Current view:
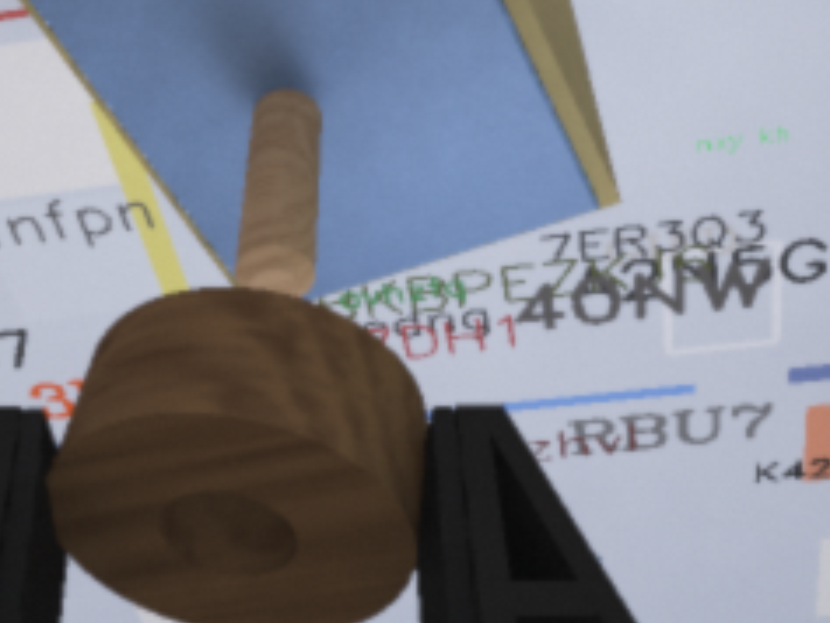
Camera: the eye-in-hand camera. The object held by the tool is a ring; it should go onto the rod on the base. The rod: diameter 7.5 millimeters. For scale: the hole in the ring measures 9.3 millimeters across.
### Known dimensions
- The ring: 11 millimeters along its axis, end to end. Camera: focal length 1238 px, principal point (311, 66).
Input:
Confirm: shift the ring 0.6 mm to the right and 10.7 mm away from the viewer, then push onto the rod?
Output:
Not yet. Tilt the ring's tail end 6 degrees to the right, pivoting on its leading end. Then make that move, and push it straight on.
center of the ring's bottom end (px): (256, 404)
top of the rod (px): (274, 286)
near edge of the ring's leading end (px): (265, 286)
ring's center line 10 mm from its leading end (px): (230, 525)
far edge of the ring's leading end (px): (249, 504)
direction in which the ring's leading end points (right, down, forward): [0.14, -0.58, 0.80]
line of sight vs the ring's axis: 52 degrees
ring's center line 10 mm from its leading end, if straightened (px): (246, 527)
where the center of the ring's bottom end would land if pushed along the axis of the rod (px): (273, 200)
